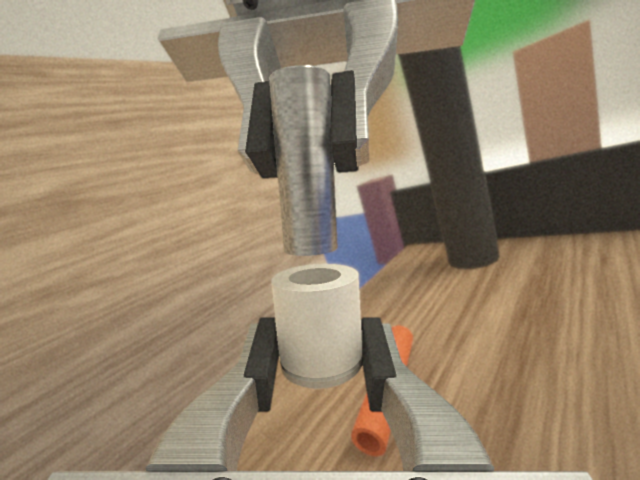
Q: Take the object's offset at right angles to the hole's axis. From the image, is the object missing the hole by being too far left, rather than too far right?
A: Yes
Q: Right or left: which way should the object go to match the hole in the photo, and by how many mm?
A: Right, 0.6 mm
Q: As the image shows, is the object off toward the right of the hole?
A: No
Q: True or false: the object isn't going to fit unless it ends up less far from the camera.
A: False
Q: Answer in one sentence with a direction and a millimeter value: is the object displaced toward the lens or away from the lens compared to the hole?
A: It is displaced 2.6 mm toward the lens.
